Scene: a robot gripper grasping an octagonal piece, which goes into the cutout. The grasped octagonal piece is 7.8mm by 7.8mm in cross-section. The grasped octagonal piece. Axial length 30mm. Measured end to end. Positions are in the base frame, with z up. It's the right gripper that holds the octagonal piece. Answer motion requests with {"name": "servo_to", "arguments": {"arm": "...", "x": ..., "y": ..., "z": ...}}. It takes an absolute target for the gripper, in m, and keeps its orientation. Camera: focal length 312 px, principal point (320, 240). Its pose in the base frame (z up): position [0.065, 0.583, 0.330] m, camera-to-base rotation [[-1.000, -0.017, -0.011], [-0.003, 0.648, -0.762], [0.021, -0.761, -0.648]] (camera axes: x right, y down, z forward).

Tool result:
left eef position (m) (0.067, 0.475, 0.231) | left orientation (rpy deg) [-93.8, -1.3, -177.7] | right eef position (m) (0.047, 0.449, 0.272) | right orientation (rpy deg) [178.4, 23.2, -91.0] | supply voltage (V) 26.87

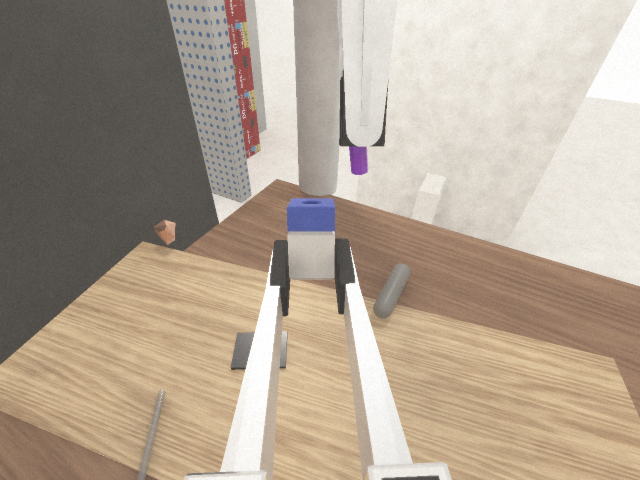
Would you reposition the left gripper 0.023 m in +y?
{"name": "servo_to", "arguments": {"arm": "left", "x": 0.067, "y": 0.498, "z": 0.231}}
